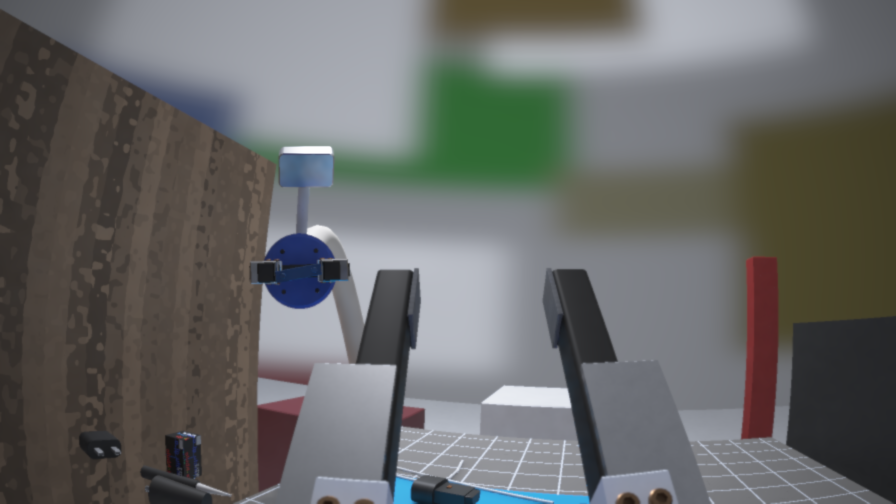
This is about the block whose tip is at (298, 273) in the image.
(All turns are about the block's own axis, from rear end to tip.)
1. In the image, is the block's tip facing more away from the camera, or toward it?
Toward
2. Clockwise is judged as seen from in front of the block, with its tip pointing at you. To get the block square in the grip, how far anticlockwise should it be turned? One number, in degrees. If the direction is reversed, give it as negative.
-9
